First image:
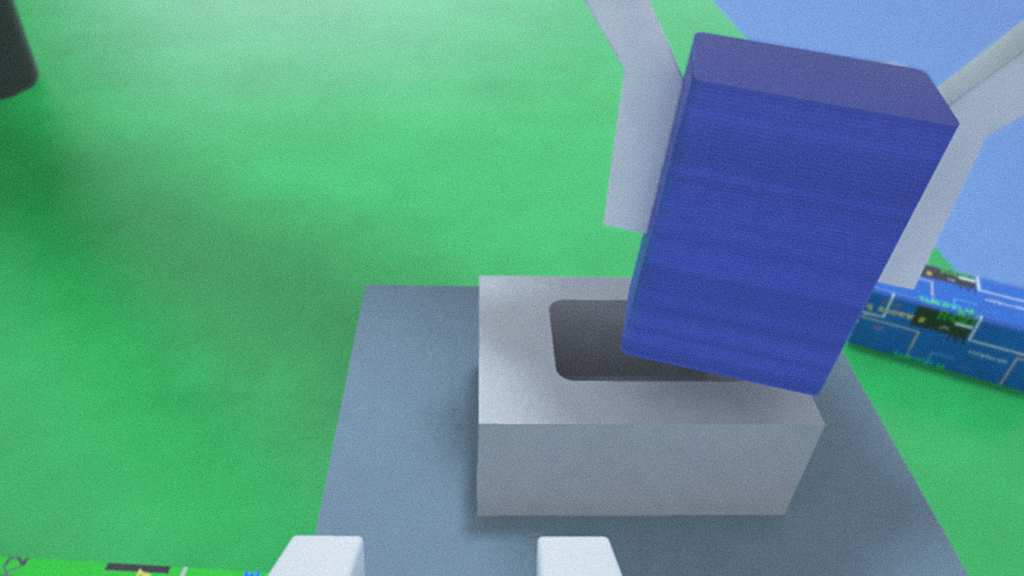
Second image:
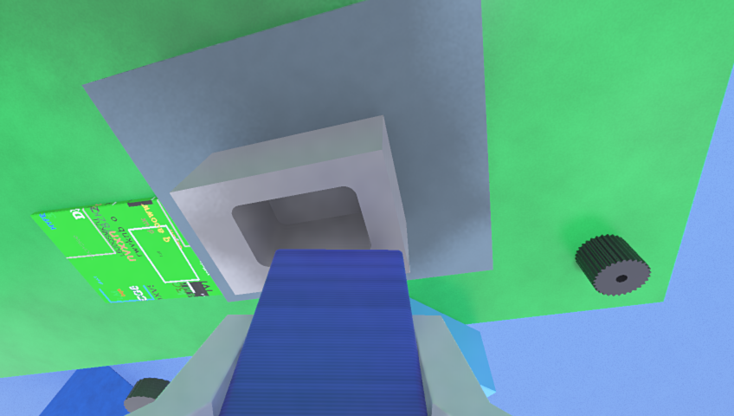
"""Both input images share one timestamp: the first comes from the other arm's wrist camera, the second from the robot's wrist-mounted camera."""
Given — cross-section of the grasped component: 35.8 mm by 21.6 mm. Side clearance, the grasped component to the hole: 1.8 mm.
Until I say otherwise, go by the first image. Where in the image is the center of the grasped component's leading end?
(718, 336)

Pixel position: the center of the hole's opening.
(645, 338)

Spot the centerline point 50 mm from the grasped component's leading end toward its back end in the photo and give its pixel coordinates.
(812, 84)

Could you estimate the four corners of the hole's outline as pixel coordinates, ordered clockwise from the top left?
(547, 299), (722, 301), (755, 381), (556, 380)

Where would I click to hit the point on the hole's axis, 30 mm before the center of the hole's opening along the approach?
(670, 217)

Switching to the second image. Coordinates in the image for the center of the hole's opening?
(302, 230)

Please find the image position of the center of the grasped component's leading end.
(339, 277)

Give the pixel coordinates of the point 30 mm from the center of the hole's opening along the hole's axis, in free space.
(274, 308)

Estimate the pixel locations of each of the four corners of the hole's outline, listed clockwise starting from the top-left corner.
(227, 207), (353, 184), (373, 252), (260, 268)

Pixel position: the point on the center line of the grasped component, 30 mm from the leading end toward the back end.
(331, 377)

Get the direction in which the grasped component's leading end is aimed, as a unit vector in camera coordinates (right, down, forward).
[0.01, -0.53, 0.85]

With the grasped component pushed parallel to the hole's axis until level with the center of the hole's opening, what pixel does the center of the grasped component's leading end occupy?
(343, 253)

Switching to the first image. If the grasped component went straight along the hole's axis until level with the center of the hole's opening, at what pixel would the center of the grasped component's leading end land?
(706, 377)

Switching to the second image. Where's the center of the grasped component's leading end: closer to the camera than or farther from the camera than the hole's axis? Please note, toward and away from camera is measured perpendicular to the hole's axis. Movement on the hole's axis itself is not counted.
Farther

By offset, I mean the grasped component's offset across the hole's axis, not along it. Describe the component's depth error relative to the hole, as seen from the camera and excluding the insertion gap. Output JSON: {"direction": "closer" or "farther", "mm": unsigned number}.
{"direction": "farther", "mm": 5.1}

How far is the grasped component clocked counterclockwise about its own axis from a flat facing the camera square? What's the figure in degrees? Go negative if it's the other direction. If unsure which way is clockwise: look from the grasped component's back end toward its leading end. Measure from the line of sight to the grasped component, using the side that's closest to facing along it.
+5

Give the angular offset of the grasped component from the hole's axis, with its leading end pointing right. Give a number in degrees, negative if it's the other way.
-3

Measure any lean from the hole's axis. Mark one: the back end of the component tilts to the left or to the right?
right

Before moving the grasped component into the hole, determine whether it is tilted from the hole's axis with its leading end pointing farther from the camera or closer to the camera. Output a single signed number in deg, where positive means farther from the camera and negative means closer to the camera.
+2

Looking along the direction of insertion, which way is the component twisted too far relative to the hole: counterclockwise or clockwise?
clockwise

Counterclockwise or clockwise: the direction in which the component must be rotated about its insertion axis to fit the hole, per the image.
counterclockwise
